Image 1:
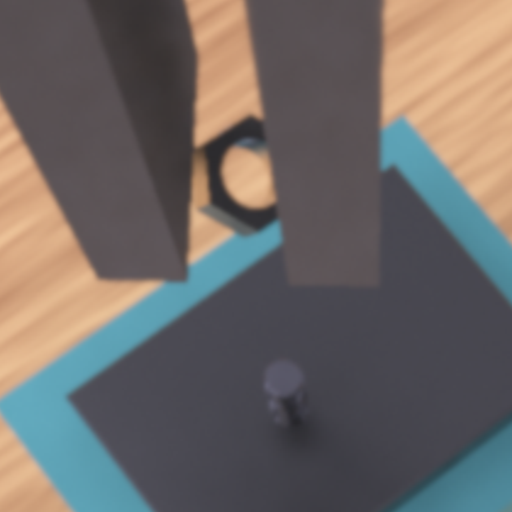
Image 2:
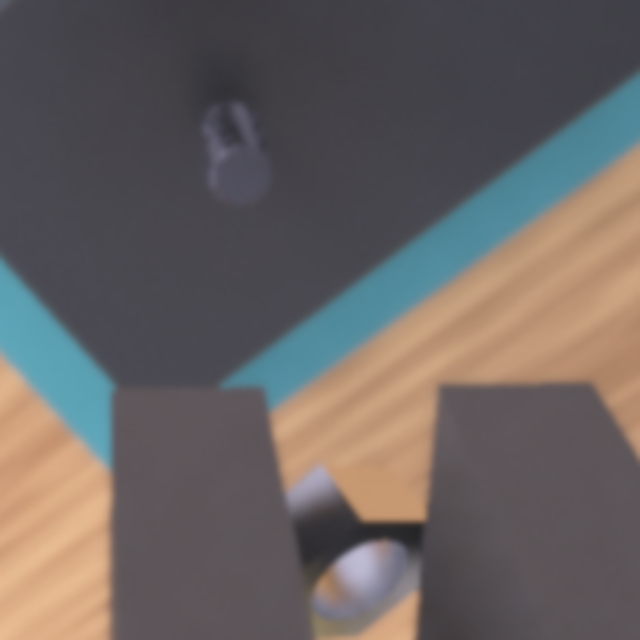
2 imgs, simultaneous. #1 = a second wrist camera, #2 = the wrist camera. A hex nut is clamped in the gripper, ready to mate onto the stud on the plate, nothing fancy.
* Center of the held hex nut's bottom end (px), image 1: x=238, y=180
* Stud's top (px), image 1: x=283, y=377
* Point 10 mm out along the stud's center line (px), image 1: x=278, y=355
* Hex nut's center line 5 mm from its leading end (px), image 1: x=254, y=173
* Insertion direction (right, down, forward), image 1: [-0.02, 0.19, 0.98]
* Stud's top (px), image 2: x=241, y=176
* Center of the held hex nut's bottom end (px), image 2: x=317, y=523
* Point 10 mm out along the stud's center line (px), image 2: x=249, y=209
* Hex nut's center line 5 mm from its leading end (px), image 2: x=359, y=580
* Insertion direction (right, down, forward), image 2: [-0.01, -0.51, 0.86]
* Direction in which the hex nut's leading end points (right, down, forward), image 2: [-0.42, -0.68, 0.60]
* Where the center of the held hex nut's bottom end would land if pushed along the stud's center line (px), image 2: x=241, y=193
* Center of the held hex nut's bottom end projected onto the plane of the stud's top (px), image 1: x=283, y=388
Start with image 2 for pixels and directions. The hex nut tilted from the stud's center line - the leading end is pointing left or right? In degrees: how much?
Left, 19°
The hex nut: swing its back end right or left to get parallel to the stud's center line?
Left
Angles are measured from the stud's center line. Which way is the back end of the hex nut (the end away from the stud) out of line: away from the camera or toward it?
Away from the camera
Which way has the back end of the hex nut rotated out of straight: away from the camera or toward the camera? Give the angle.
Away from the camera, 24°
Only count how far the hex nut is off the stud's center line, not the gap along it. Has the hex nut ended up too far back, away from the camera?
Yes
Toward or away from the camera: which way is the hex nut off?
Away from the camera
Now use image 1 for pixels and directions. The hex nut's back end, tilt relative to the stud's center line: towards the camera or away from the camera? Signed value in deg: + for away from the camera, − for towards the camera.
-23
